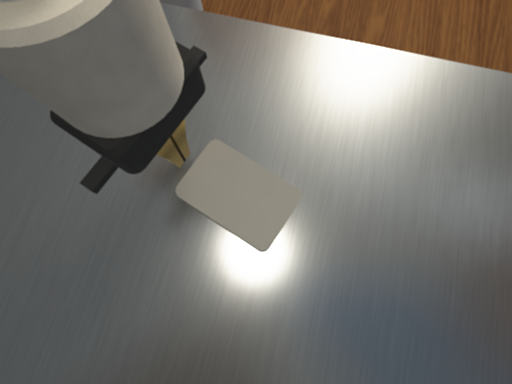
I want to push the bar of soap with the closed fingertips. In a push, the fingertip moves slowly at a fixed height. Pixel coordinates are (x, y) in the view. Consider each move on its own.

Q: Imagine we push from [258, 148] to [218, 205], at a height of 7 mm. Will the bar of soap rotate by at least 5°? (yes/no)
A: yes

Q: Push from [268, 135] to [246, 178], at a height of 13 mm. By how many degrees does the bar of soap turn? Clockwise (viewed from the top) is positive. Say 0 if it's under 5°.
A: 0

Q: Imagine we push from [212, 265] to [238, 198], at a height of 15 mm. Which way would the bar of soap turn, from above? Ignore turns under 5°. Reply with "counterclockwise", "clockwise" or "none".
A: none
